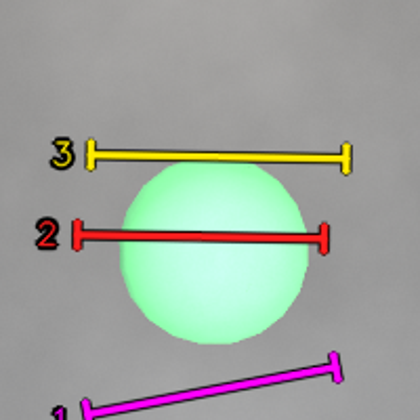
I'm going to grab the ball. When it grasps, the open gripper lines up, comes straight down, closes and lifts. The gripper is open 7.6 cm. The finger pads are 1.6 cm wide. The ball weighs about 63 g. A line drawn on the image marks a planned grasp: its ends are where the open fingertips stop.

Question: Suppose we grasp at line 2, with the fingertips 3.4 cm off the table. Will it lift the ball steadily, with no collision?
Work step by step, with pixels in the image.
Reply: Open fingertips: (77, 234) and (324, 238)
Way in: clear.
The fingers overlap it by 2.5 cm from their tips.
Width at the pads: 5.6 cm
Once gripped, the pads press on it about 10° from head-on.
Weight: about 63 g
Center of mass: (212, 249), 0.4 cm horizontally from the middle of where it's gripped
The pads can hold that.
Answer: Yes
